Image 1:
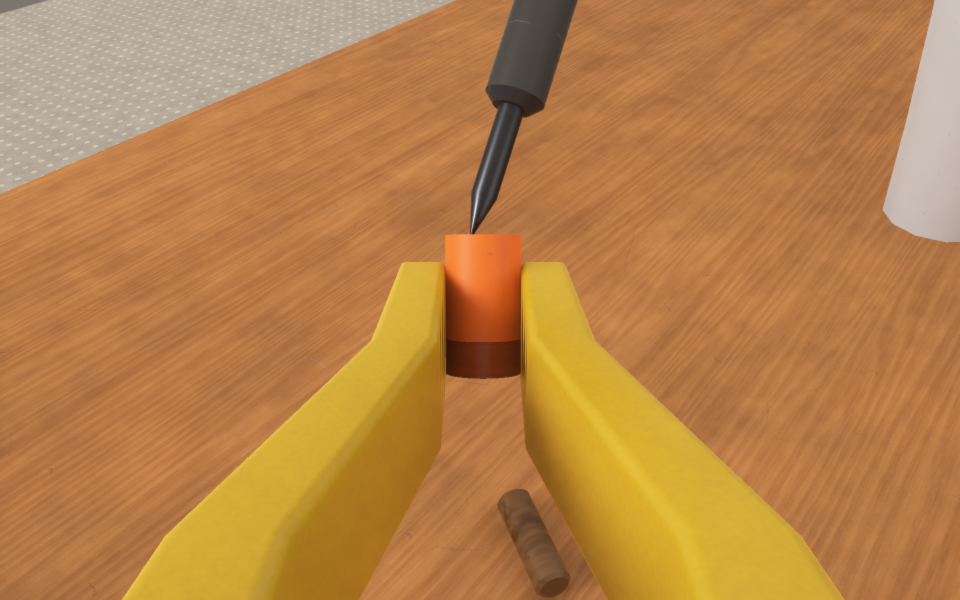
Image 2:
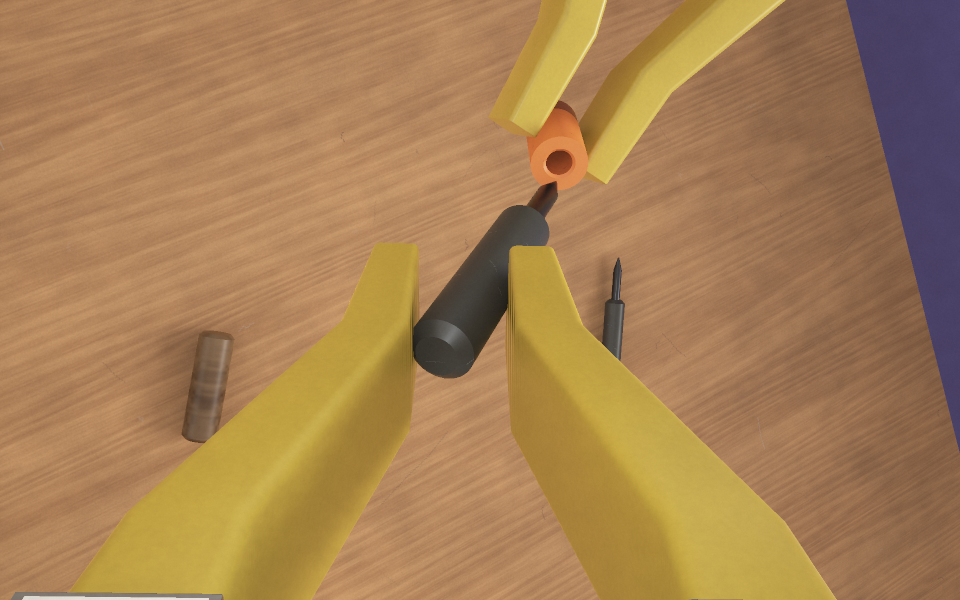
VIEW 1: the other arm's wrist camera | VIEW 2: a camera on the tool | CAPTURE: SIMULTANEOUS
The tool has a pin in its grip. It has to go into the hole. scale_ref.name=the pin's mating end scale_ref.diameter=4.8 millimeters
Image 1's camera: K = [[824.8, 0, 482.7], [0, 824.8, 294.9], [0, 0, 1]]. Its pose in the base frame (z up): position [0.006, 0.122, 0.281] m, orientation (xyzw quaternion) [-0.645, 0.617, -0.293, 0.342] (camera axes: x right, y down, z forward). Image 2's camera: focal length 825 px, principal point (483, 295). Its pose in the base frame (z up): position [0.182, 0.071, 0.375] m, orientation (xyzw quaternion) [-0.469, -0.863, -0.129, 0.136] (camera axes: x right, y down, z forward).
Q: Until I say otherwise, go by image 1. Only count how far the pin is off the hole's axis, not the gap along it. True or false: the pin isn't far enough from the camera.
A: False
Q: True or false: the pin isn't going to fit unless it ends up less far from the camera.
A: True
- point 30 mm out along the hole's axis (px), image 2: (572, 226)
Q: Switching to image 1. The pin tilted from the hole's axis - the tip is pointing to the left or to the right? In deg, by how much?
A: left, 17°
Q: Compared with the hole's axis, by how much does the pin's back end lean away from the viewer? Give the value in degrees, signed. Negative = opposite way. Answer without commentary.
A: +10
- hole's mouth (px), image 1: (483, 235)
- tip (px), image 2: (555, 182)
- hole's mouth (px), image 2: (559, 163)
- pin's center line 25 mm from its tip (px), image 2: (524, 228)
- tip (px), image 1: (471, 234)
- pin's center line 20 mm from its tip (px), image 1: (504, 129)
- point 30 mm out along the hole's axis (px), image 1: (483, 59)
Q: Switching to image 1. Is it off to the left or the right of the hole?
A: left
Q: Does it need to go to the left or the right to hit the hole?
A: right
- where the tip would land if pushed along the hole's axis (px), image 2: (555, 181)
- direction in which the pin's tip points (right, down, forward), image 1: [-0.30, 0.95, -0.11]
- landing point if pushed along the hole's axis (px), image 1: (471, 235)
